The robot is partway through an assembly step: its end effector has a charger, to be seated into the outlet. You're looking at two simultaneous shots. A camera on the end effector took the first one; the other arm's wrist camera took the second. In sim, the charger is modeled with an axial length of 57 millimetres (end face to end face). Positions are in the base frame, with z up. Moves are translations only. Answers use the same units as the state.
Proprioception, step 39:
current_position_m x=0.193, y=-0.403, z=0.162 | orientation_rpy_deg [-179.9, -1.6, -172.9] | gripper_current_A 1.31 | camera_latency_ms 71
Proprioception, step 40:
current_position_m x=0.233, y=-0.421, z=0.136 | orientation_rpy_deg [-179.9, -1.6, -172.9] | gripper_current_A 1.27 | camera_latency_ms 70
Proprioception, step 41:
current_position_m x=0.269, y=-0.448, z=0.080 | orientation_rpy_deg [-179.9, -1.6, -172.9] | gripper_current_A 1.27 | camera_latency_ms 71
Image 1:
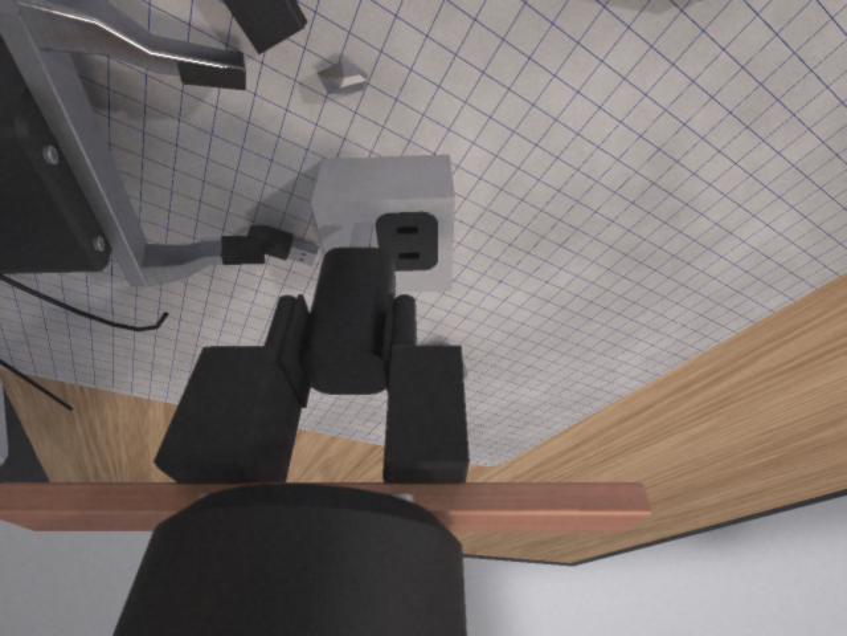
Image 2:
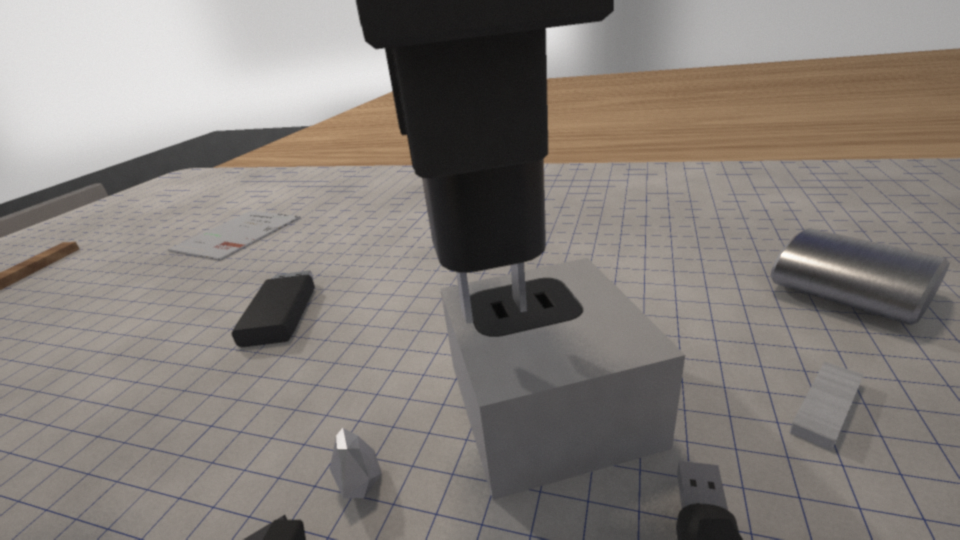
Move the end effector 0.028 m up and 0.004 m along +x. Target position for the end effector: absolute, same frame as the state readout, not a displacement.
x=0.273, y=-0.448, z=0.108
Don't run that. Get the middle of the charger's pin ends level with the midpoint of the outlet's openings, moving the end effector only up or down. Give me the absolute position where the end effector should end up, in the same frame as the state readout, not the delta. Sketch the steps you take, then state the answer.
Now at x=0.269, y=-0.448, z=0.080
Move by x=0.000, y=0.000, z=-0.010
x: 0.269 + 0.000 = 0.269
y: -0.448 + 0.000 = -0.448
z: 0.080 - 0.010 = 0.070
=> x=0.269, y=-0.448, z=0.070
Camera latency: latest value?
71 ms
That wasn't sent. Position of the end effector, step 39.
x=0.193, y=-0.403, z=0.162
